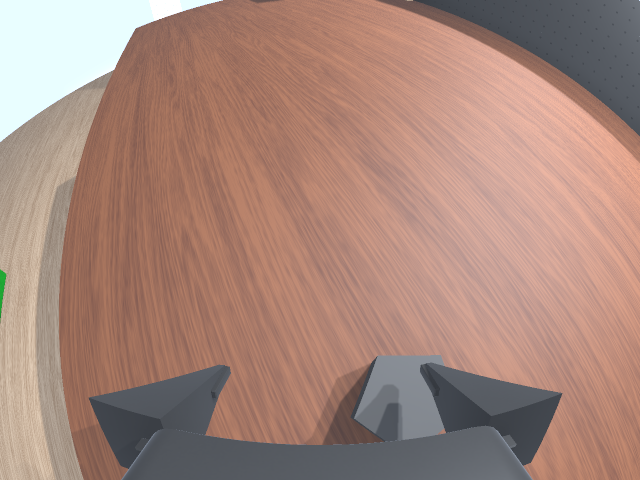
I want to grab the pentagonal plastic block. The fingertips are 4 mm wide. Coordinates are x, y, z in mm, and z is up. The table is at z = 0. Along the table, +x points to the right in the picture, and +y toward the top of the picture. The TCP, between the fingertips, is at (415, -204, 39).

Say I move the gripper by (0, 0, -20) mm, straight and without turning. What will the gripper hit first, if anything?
The pentagonal plastic block
